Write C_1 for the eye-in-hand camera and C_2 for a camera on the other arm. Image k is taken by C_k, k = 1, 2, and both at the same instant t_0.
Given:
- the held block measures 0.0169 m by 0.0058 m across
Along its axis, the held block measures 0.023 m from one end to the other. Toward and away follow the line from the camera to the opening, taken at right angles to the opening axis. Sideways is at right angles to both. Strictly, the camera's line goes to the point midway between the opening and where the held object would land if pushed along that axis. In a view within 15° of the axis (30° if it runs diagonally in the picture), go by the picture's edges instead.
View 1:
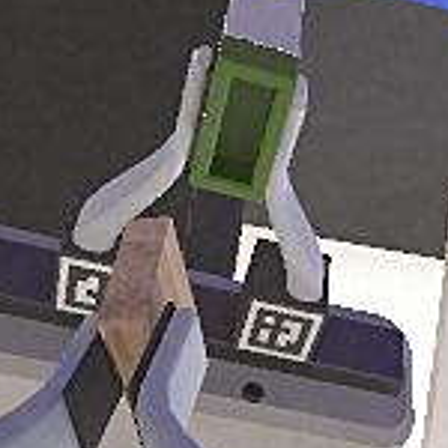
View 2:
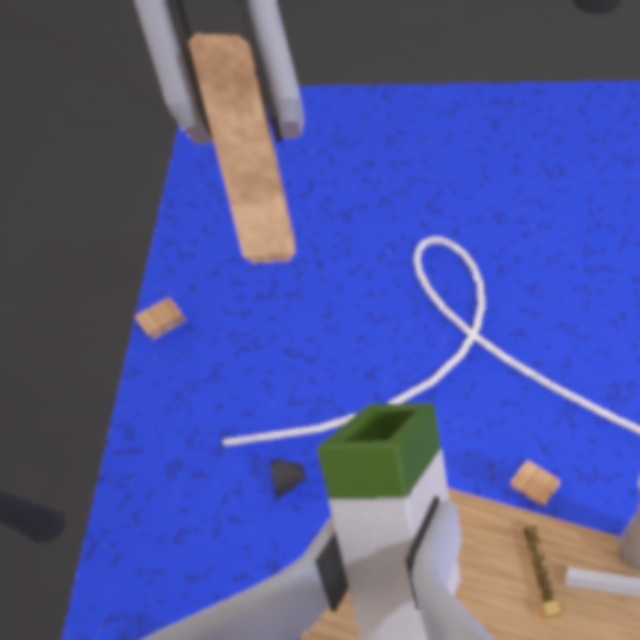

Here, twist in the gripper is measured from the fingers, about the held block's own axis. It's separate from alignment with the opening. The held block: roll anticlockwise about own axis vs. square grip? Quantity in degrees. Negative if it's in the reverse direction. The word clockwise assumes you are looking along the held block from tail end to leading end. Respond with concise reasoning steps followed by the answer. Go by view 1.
Across its leading end, its midline runs from (150, 264) to (178, 262)
Square in the fingers, that would run from (150, 265) to (178, 262)
So it's rolled about 0°
Final answer: 0
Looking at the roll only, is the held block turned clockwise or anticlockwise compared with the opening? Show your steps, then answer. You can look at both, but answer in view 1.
Across its leading end, its midline runs from (150, 264) to (178, 262)
Matched to the opening, that would run from (150, 260) to (178, 267)
So it's rolled about 23° anticlockwise
Final answer: Anticlockwise
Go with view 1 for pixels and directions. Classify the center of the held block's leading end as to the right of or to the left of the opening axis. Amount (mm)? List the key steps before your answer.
Leading end at (164, 263), opening at (241, 135)
Gap along the axis ≈ 25.8 mm
Pushed straight in, it lands at (186, 170)
Its miss has a component of 47.3 px to the left
Scale that way ≈ 6.31 px/mm
Offset = 47.3 / 6.31 = 7.5 mm
Final answer: Left, 7.5 mm
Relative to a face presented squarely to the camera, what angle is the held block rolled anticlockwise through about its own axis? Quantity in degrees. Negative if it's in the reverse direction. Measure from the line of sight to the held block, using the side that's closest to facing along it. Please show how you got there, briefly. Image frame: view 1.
Across its leading end, its midline runs from (150, 264) to (178, 262)
Square to the camera, that would run from (150, 260) to (178, 267)
So it's rolled about 23° anticlockwise
Final answer: 23
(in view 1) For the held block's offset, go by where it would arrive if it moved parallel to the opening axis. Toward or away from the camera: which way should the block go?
Toward the camera
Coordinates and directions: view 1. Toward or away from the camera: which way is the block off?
Away from the camera
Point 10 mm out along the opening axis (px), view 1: (236, 167)
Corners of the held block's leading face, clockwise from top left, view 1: (136, 220), (166, 218), (190, 303), (162, 305)
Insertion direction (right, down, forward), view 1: [-0.05, -0.67, 0.74]
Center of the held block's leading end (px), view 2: (273, 259)
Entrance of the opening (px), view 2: (380, 421)
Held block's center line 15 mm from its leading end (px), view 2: (243, 130)
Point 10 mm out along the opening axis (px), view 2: (369, 360)
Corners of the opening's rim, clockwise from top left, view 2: (338, 440), (376, 407), (416, 406), (385, 439)
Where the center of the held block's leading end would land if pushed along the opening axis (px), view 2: (316, 440)
